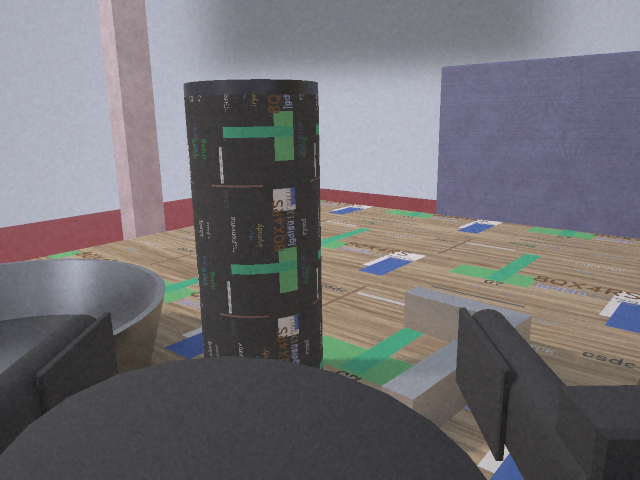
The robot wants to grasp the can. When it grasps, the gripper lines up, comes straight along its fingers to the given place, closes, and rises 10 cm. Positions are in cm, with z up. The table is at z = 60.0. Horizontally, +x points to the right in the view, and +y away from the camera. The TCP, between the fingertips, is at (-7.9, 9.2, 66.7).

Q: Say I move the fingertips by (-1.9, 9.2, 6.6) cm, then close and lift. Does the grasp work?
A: Yes.

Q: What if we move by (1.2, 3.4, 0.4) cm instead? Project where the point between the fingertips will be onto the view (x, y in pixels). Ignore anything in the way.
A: (331, 284)

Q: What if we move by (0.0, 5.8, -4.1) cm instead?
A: (299, 379)

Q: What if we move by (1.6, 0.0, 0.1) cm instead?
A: (350, 340)

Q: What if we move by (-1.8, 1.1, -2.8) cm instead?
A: (227, 423)

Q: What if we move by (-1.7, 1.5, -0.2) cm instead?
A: (228, 331)

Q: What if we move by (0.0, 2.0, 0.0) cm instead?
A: (290, 315)

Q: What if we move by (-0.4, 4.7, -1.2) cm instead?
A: (283, 318)

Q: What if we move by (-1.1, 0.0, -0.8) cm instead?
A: (242, 377)
